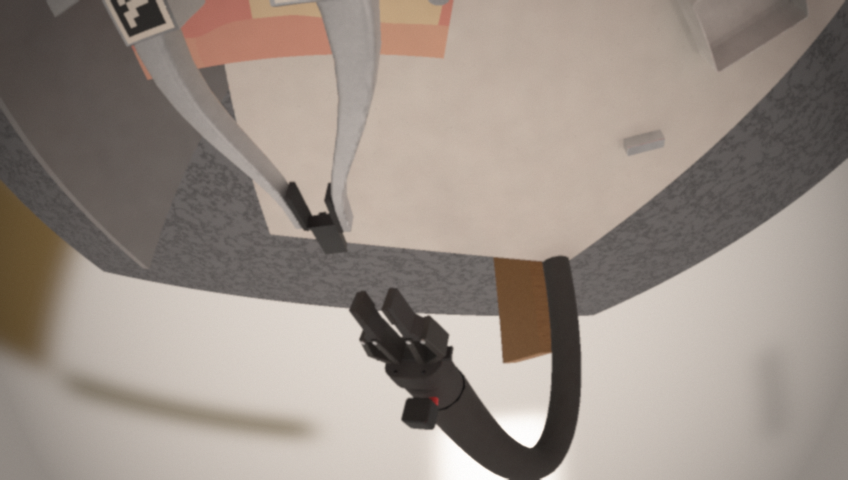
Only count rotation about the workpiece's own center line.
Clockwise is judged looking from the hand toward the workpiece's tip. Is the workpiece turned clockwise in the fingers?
no

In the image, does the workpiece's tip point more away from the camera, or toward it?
away

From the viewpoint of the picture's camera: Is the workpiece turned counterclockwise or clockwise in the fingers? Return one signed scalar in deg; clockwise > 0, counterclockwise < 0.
-11

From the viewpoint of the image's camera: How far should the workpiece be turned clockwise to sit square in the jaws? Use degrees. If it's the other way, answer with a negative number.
11
